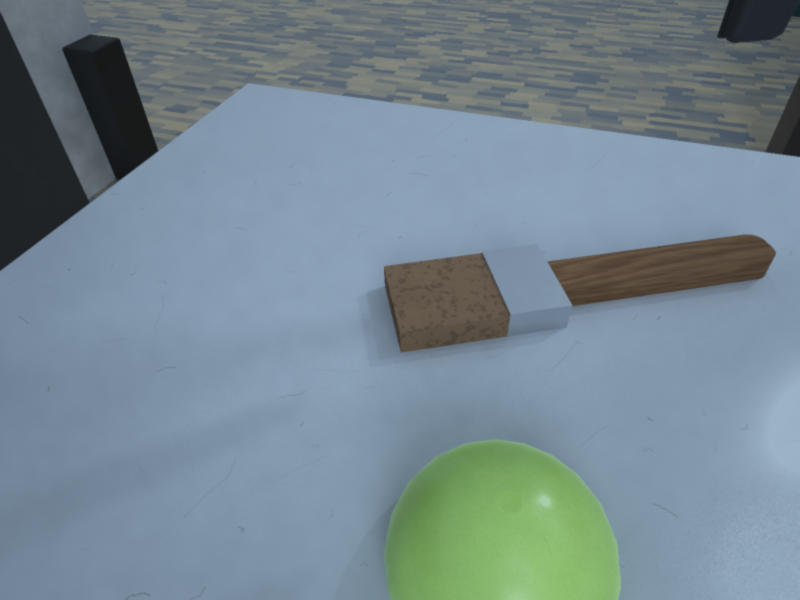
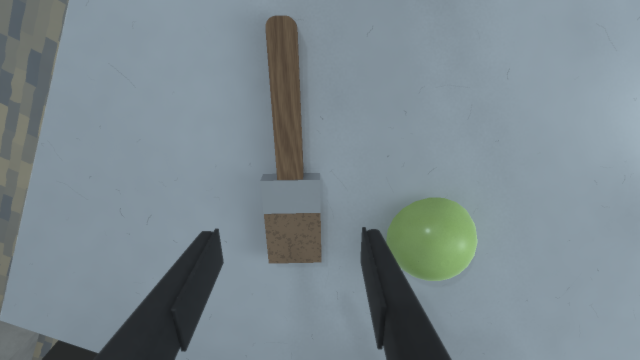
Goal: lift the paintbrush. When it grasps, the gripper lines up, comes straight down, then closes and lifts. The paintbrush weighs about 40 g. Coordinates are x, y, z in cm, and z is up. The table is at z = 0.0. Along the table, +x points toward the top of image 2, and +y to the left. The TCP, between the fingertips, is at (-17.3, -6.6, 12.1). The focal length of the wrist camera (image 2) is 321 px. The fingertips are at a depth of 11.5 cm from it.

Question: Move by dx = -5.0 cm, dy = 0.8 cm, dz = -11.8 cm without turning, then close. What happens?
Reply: It's held firmly, and lifts cleanly.
